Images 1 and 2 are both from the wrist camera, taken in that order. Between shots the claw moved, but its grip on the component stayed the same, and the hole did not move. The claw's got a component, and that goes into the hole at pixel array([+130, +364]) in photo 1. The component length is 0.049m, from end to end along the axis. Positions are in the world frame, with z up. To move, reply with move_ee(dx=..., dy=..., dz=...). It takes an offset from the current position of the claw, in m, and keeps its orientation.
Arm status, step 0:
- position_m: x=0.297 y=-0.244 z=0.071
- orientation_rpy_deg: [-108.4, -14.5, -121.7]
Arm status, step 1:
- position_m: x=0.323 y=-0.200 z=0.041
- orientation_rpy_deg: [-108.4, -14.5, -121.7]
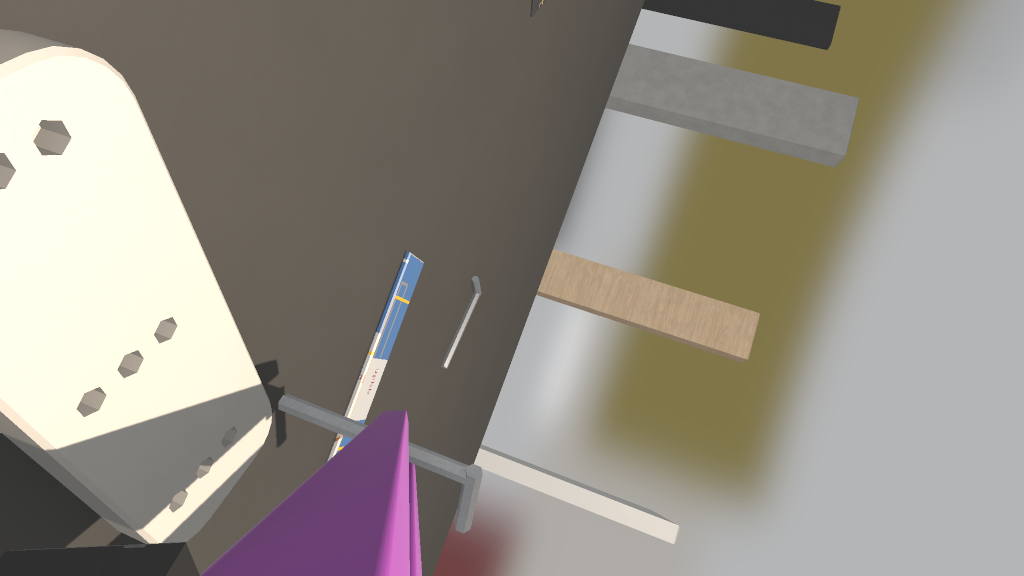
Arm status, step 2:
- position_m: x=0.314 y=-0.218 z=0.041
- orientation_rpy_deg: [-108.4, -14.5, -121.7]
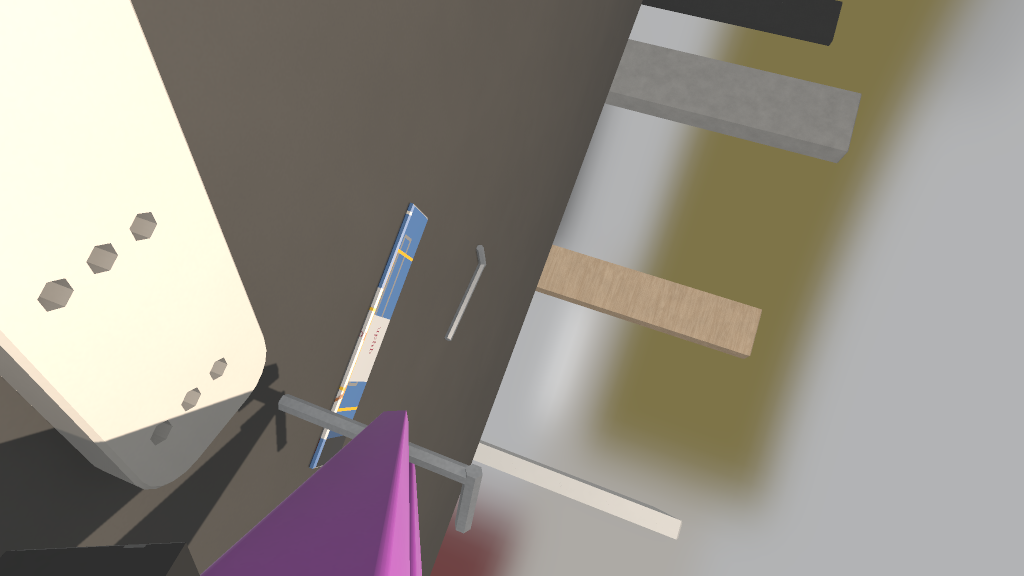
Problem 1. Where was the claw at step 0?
x=0.297 y=-0.244 z=0.071
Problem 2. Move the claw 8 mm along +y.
move_ee(dx=0.000, dy=0.008, dz=0.000)
